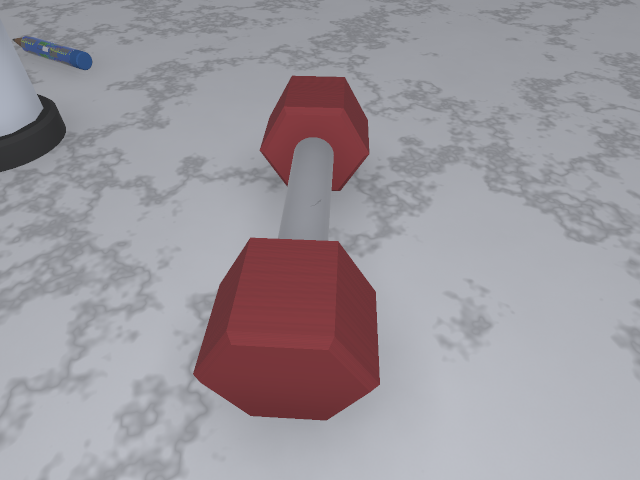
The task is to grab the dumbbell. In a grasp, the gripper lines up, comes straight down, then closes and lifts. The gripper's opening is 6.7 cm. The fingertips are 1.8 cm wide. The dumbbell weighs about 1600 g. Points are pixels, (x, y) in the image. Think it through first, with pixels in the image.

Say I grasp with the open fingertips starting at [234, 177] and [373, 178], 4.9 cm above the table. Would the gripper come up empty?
Way in: clear.
Between the pads: nothing. They close 0.8 cm short of it.
Answer: Yes
